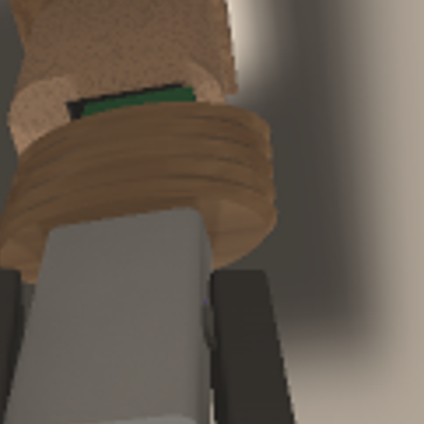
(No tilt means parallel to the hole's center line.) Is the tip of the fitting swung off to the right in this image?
Yes.

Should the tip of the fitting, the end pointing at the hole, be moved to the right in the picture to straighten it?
No

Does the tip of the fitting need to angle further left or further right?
Further left

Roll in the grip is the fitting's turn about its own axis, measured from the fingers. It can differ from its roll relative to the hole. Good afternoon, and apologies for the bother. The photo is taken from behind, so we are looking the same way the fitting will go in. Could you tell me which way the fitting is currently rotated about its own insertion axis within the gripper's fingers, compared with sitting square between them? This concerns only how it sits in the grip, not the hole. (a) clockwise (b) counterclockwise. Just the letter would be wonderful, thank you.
b

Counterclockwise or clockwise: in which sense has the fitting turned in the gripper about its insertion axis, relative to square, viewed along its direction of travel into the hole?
Counterclockwise

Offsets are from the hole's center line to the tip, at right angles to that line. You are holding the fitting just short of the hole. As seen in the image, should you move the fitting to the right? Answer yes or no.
No

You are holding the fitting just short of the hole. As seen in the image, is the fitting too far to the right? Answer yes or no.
Yes

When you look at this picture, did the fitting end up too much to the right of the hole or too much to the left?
right
